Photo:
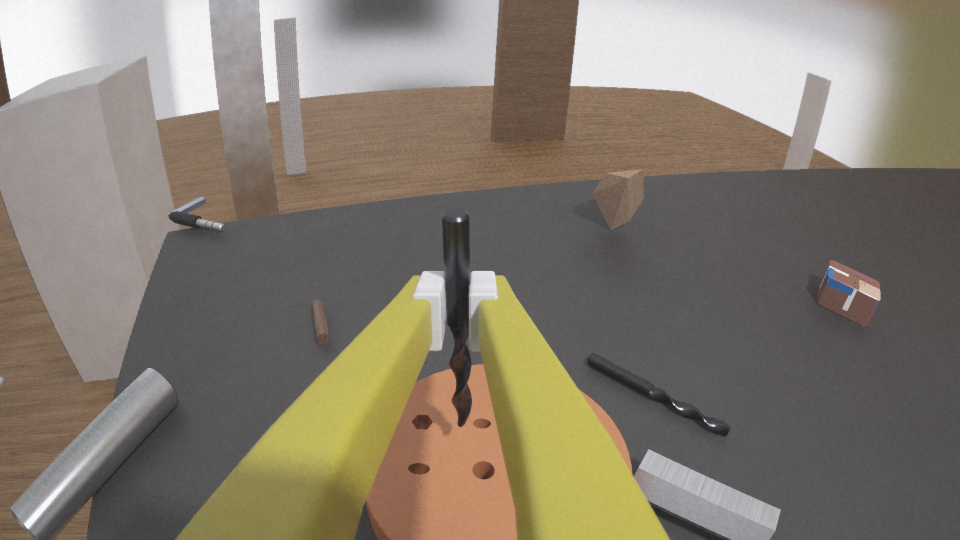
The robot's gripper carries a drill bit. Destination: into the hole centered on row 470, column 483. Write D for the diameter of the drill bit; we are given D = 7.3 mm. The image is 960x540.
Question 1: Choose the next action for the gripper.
Tilt the drill bit's back end 3° to the right, pivoting on its bottom. Move the drill bit 9.1 mm to the right and 11.5 mm toward the viewer. Then slide it straight in.
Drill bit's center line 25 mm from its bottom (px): (460, 372)
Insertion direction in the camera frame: [-0.05, 0.84, 0.54]
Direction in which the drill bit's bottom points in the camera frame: [0.00, 0.84, 0.55]
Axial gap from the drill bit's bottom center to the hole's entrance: 15.3 mm
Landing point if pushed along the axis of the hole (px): (461, 444)
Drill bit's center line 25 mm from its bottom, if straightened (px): (464, 372)
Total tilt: 3°
